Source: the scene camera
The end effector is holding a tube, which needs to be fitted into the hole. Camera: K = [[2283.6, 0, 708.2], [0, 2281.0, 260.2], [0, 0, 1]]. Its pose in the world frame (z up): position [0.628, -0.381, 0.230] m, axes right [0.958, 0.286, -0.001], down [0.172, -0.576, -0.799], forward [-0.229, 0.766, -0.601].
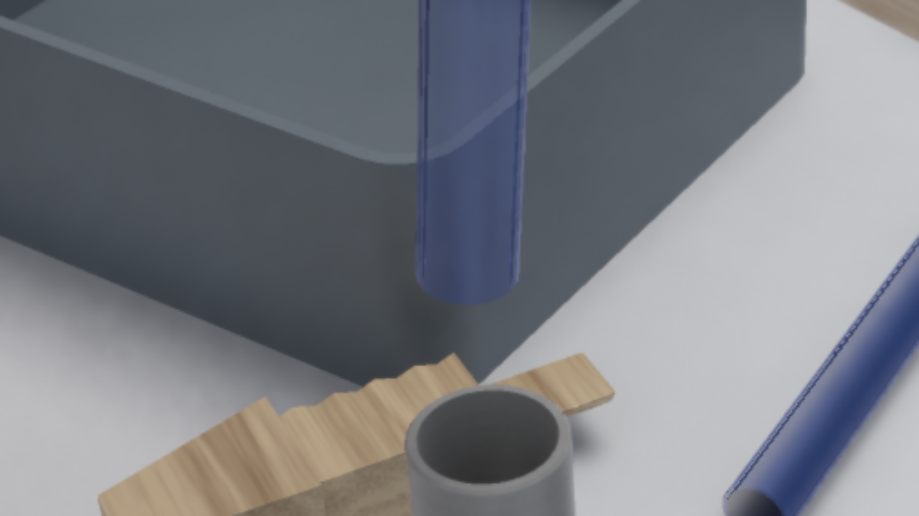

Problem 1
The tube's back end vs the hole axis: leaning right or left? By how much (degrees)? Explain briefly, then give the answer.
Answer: Tip at [467, 273]
30 mm back along its center line: [474, 25]
If it were straight, that would be at [447, 24]
The difference has a component of 26.9 px right
At about 10.48 px/mm, that's 26.9 / 10.48 = 2.6 mm
Its back end leans asin(2.6 / 30) = 5° that way, so its tip points left
Answer: Right, 5 deg

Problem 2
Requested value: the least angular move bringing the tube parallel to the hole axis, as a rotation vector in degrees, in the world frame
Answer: [2, -5, 0]

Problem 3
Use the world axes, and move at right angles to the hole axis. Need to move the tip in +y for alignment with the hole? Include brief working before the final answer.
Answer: Move right ≈ 0.8 mm, along [0.91, 0.41, 0.00]
Move away from the camera ≈ -1.3 mm, along [-0.41, 0.91, 0.00]
y: 0.8 × 0.41 + -1.3 × 0.91 = -0.9 mm
Answer: No

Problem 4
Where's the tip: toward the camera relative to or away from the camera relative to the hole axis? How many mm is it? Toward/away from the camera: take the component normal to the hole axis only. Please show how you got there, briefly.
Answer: Tip at [467, 273], hole at [487, 436]
Gap along the axis ≈ 21.4 mm
Pushed straight in, it lands at [480, 429]
Its miss has a component of 7.5 px away from the camera
Scale that way ≈ 6.01 px/mm
Offset = 7.5 / 6.01 = 1.2 mm
Answer: Away, 1.2 mm

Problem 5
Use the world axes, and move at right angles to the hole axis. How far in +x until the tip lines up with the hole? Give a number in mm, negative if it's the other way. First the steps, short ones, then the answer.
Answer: Move right ≈ 0.8 mm, along [0.91, 0.41, 0.00]
Move away from the camera ≈ -1.3 mm, along [-0.41, 0.91, 0.00]
x: 0.8 × 0.91 + -1.3 × -0.41 = 1.3 mm
Answer: 1.3

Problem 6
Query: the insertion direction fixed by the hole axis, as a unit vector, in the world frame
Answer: [0.00, 0.00, -1.00]

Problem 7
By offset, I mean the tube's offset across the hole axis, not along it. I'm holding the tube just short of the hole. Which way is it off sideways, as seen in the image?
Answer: Left.

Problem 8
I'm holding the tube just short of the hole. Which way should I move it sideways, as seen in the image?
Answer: Right.
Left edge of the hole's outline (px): [416, 442]
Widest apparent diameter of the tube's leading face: 103 px
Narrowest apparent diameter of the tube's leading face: 62 px
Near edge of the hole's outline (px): [491, 483]
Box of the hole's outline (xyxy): [416, 390, 559, 484]
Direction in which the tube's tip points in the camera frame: [-0.09, 0.80, 0.60]
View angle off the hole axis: 49 deg
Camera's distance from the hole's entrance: 25.1 cm
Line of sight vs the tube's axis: 53 deg
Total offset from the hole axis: 1.5 mm
